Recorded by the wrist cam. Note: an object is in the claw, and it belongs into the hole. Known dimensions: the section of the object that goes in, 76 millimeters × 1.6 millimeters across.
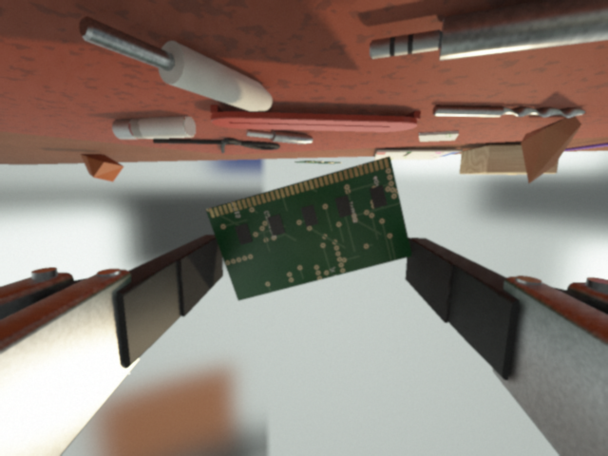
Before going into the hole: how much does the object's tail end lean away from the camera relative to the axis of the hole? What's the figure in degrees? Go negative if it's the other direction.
2

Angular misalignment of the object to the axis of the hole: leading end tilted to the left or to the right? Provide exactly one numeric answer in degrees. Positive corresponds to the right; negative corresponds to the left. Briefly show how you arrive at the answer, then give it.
Leading end at (295, 183)
30 mm back along its center line: (315, 253)
If it were straight, that would be at (295, 256)
The difference has a component of 20.4 px to the right
At about 2.4 px/mm, that's 20.4 / 2.4 = 8.5 mm
Its tail end leans asin(8.5 / 30) = 16° that way, so its leading end points to the left
=> -16

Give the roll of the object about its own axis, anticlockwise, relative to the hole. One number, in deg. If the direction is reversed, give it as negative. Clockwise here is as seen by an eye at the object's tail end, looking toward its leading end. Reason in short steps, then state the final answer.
Across its leading end, its midline runs from (209, 207) to (385, 157)
Matched to the hole, that would run from (206, 209) to (381, 157)
So it's rolled about 8° anticlockwise
=> 8
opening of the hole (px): (311, 124)
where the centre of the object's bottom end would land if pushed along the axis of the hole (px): (295, 111)
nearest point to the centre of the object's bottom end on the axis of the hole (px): (310, 182)
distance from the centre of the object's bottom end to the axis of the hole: 27.6 mm
